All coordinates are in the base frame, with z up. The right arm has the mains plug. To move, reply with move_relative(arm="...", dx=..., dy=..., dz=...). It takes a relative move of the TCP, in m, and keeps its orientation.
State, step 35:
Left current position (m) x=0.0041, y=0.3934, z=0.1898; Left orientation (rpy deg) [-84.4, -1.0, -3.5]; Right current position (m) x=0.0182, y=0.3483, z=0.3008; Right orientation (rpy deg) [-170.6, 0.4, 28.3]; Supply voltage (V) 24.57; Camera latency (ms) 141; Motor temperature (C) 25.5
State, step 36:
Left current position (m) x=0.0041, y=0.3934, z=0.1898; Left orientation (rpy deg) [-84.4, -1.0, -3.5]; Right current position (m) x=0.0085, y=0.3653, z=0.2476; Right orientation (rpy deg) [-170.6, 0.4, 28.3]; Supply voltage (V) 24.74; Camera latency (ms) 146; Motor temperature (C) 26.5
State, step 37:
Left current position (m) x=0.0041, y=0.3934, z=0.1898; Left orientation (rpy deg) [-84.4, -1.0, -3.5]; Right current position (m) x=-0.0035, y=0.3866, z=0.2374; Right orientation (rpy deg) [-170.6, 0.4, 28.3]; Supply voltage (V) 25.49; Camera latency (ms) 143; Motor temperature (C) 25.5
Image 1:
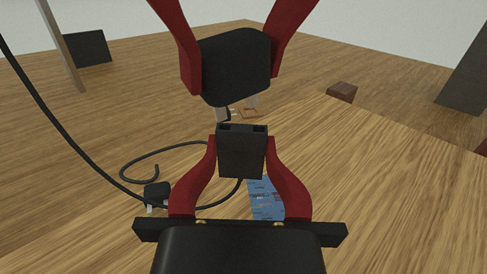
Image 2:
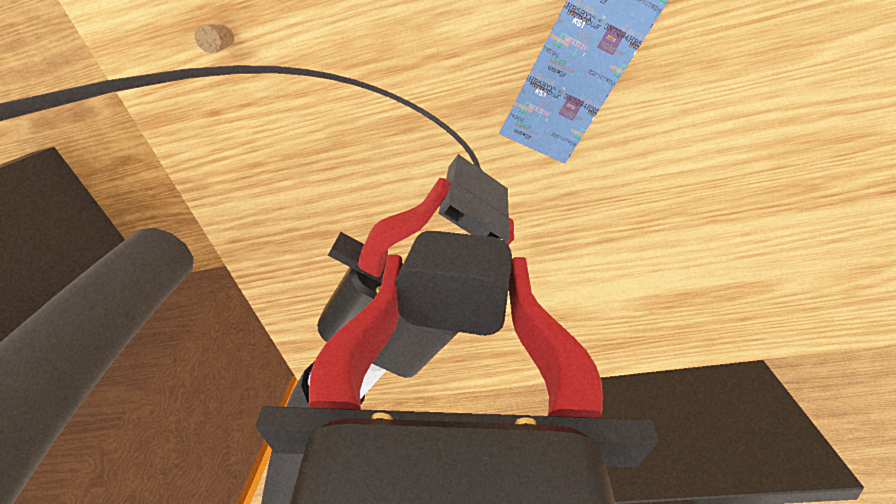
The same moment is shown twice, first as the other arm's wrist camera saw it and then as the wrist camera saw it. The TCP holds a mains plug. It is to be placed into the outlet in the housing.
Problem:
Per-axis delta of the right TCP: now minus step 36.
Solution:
x=-0.0120, y=0.0213, z=-0.0102
